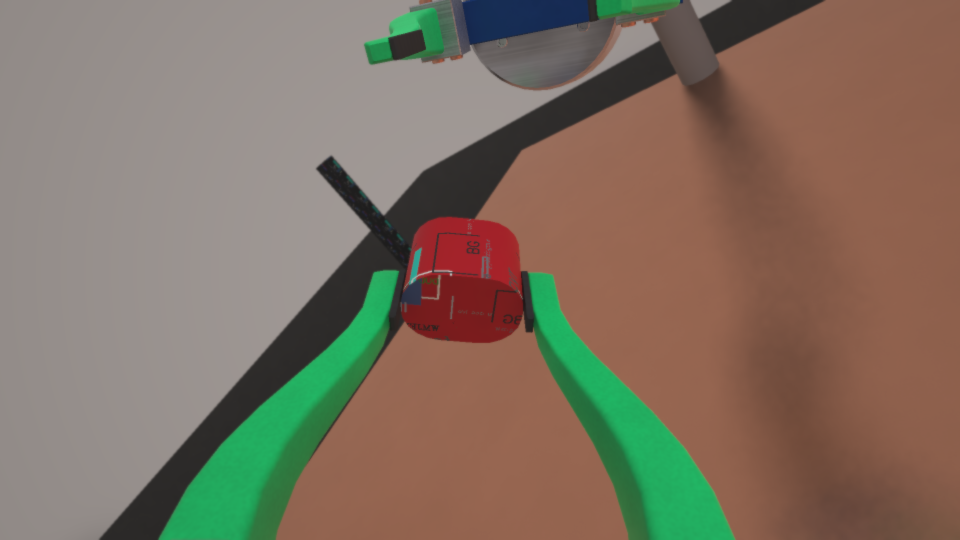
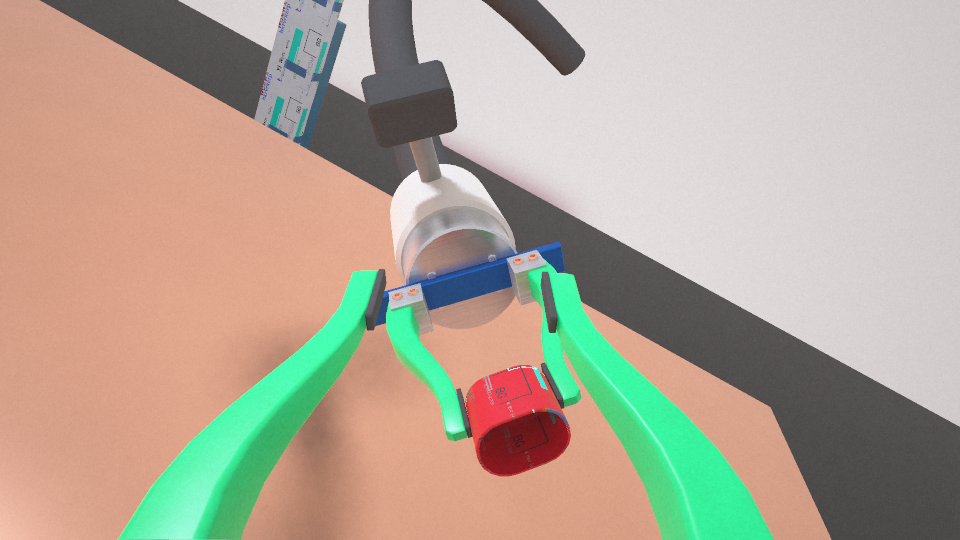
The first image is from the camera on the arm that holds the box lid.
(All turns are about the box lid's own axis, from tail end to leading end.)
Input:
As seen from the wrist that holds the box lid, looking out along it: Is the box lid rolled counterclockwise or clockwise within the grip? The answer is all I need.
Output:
clockwise

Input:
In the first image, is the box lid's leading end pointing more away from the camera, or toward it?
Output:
away

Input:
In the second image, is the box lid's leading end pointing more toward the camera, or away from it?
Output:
toward

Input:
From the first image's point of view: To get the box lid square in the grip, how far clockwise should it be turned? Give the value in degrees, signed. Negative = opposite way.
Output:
-5

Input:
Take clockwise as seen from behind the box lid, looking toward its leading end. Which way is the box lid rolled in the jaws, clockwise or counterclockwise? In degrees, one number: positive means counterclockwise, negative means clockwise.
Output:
-5
